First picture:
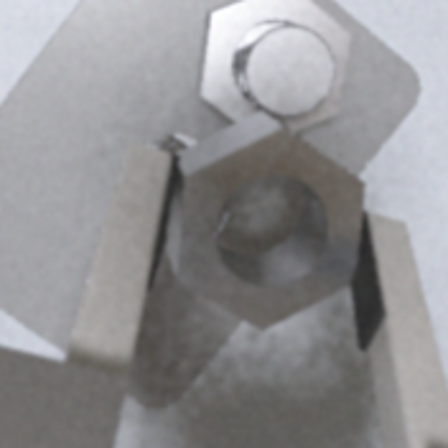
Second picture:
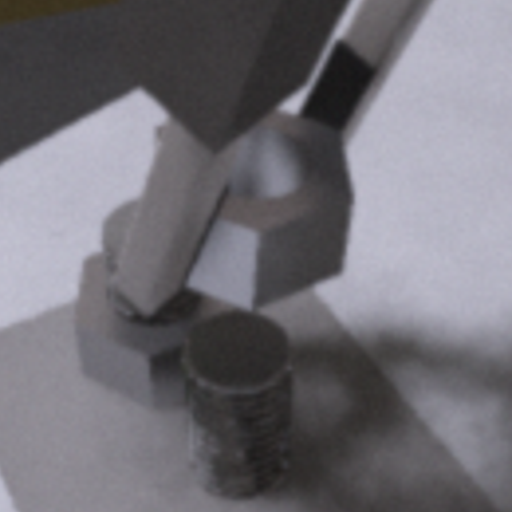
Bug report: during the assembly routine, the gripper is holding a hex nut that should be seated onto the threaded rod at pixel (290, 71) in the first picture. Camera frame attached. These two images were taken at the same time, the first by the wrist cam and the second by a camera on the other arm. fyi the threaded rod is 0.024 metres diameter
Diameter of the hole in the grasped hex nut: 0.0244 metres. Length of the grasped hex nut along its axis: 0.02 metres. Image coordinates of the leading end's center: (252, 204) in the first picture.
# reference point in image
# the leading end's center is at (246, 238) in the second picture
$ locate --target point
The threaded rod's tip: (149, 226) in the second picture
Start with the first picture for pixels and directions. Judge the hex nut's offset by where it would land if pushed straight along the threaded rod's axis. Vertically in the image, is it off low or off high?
Low

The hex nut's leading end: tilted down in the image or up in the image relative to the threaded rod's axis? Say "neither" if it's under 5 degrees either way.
neither

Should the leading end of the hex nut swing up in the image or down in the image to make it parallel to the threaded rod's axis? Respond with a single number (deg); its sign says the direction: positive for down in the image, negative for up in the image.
2

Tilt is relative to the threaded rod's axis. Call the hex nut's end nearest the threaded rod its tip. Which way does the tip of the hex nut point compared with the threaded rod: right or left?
Left

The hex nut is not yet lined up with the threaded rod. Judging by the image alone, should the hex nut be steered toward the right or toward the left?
Toward the right
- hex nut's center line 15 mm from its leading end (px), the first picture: (266, 223)
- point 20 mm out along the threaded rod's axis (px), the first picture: (306, 79)
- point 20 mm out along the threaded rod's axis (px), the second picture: (144, 160)
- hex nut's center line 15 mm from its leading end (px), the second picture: (250, 181)
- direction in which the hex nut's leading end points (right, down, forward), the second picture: [-0.11, 0.74, 0.66]
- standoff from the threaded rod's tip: 16.7 mm
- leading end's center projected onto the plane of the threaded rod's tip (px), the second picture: (246, 294)
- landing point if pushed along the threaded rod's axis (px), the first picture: (243, 188)
